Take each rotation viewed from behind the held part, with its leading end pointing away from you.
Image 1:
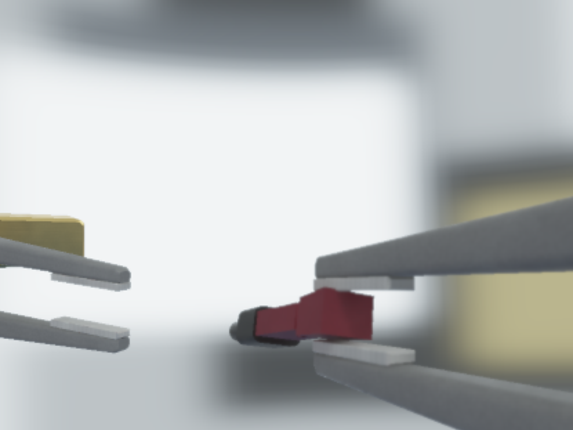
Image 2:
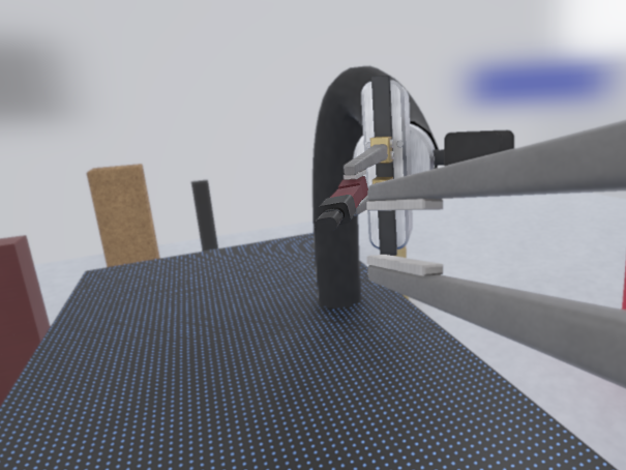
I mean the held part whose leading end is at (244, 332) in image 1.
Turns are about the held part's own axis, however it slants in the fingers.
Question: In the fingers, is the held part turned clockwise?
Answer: yes
